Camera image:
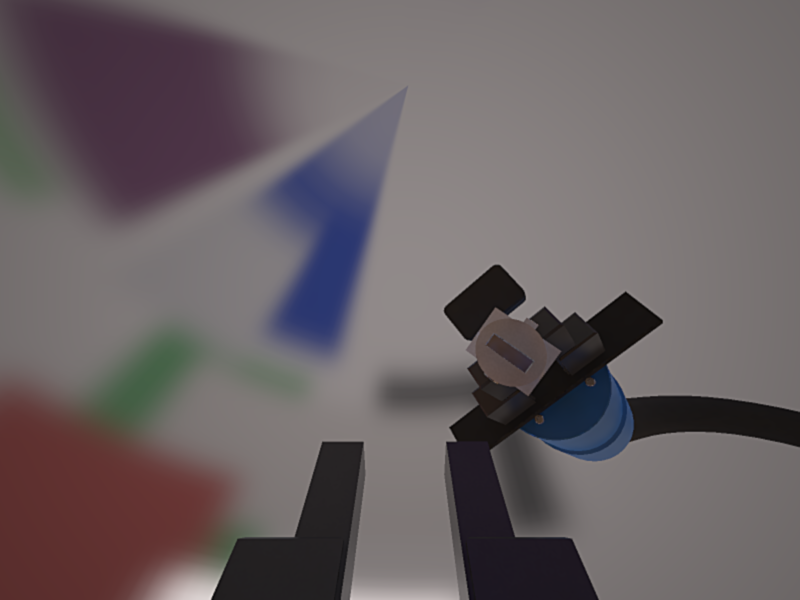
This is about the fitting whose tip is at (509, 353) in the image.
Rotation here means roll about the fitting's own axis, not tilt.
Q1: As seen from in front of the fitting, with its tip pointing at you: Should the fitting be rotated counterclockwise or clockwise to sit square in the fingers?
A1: Clockwise
